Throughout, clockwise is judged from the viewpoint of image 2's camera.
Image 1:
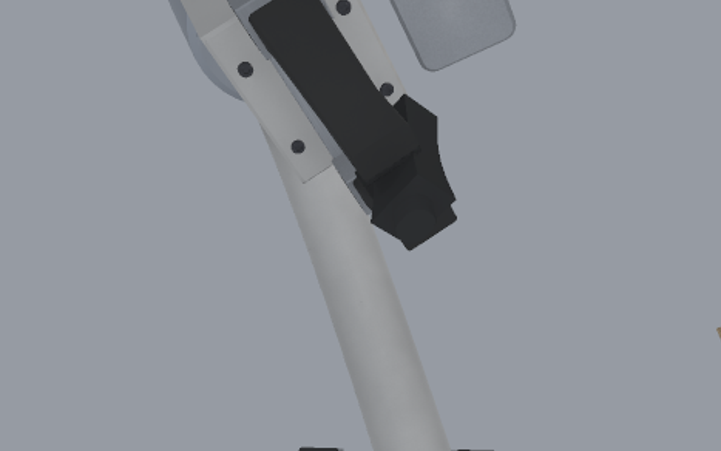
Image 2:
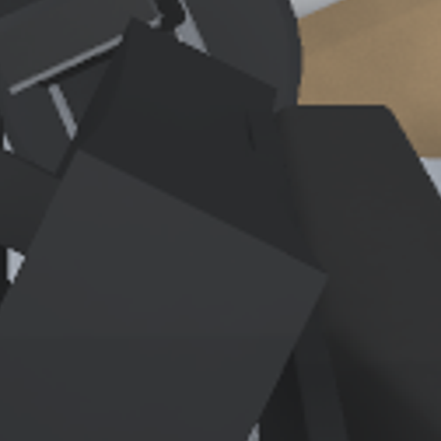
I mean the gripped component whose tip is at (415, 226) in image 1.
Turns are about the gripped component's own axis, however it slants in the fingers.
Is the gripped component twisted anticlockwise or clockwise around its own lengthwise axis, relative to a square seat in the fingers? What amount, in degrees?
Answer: 26.7 degrees clockwise
